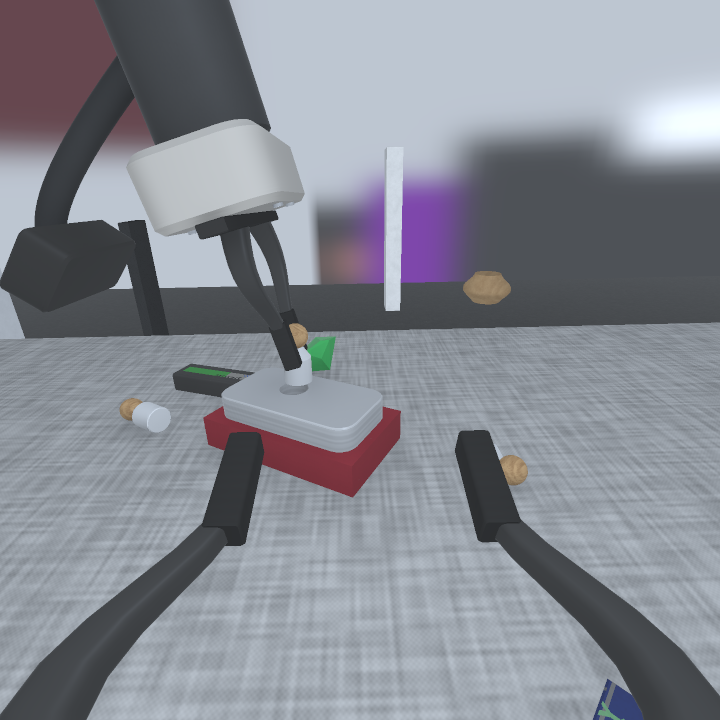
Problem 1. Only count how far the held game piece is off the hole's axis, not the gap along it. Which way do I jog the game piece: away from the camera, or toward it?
toward
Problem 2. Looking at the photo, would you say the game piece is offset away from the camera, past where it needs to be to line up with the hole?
Yes
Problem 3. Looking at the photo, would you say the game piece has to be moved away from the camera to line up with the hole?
No
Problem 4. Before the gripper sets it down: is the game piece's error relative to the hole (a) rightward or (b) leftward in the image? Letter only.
a
